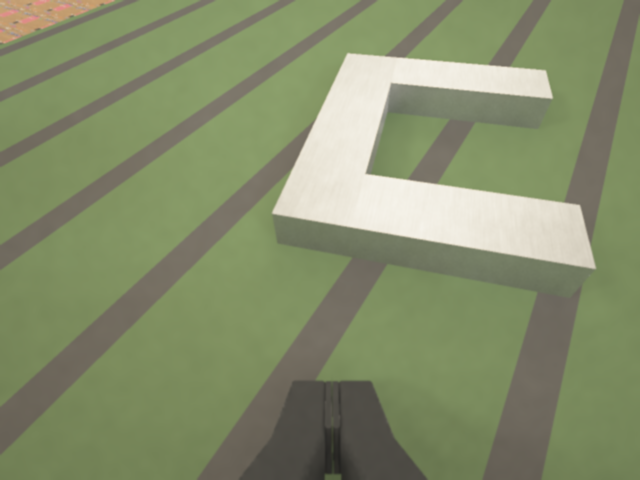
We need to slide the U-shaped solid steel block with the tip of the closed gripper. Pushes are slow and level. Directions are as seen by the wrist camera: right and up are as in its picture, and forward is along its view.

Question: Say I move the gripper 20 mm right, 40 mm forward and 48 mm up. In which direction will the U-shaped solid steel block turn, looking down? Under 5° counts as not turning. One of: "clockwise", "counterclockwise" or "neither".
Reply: neither

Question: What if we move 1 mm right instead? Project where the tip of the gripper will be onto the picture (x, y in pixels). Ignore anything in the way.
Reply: [335, 400]

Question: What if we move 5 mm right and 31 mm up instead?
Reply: [354, 275]
